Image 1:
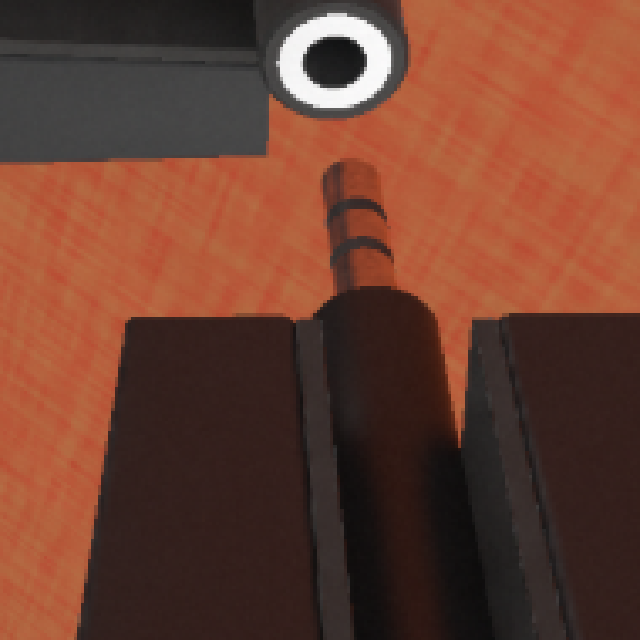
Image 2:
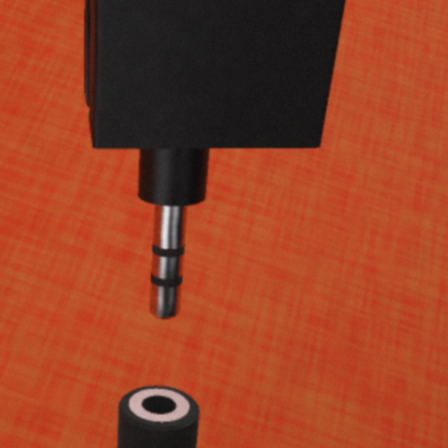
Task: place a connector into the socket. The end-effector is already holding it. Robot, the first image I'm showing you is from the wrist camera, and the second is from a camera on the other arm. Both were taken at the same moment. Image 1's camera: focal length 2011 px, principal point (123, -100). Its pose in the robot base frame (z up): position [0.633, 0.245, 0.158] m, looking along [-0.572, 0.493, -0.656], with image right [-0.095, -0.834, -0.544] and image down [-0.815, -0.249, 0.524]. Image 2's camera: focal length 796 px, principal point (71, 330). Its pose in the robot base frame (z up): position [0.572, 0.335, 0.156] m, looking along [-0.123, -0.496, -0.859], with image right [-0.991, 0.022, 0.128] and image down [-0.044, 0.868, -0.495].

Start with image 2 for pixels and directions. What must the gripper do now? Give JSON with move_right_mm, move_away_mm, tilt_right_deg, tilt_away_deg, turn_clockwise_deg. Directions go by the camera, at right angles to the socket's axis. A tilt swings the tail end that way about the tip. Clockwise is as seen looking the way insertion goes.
{"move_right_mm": 0.0, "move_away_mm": 0.0, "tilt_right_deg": 0, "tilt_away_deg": 0, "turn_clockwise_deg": 0}

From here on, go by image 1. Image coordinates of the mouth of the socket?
(334, 62)

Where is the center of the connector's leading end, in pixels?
(350, 176)

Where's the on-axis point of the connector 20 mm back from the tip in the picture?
(383, 418)

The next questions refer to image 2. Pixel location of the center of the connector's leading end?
(164, 314)

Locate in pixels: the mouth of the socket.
(158, 405)

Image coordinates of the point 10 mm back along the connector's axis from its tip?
(169, 231)

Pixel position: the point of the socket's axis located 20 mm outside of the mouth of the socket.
(168, 249)

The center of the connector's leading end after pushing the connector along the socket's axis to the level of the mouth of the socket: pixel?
(158, 405)

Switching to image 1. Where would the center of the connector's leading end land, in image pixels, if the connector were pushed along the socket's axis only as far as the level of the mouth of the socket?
(334, 62)

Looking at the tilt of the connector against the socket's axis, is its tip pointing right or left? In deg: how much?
0°
